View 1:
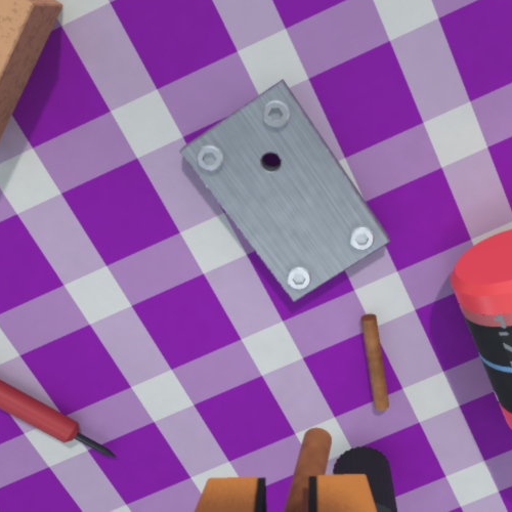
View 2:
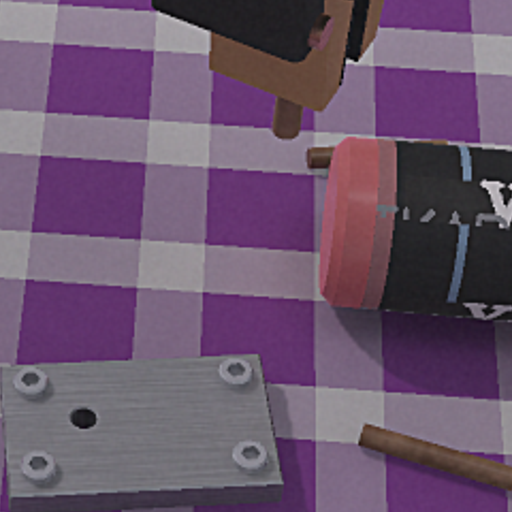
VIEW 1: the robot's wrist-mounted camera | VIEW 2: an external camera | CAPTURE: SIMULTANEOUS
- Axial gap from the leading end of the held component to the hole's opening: 75.9 mm
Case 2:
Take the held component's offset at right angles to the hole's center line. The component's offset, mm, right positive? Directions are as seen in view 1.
14.1 mm
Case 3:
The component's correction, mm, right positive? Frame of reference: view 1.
-14.1 mm
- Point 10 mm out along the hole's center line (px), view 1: [268, 171]
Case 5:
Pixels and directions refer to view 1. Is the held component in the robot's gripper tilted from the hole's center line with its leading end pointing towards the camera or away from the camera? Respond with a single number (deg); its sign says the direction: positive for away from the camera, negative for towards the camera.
-4.3
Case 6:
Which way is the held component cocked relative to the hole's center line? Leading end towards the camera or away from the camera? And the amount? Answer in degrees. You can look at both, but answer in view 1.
4.3° towards
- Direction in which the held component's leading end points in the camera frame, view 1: [0.10, -0.37, 0.92]
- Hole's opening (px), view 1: [271, 162]
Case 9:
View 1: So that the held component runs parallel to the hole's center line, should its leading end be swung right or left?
Left
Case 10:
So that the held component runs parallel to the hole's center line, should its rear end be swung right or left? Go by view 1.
Right
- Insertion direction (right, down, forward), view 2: [-0.03, 0.62, 0.78]
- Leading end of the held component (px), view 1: [317, 439]
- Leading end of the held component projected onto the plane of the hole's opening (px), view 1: [316, 261]
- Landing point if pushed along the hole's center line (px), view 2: [240, 433]
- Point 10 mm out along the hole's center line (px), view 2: [85, 382]
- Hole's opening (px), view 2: [84, 417]
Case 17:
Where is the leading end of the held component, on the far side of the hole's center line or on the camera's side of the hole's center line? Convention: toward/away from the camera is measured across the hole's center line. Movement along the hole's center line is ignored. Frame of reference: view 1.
Far side
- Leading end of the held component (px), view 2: [286, 128]
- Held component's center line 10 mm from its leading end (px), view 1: [306, 486]
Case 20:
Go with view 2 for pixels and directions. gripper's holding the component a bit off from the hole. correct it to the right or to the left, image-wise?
to the left
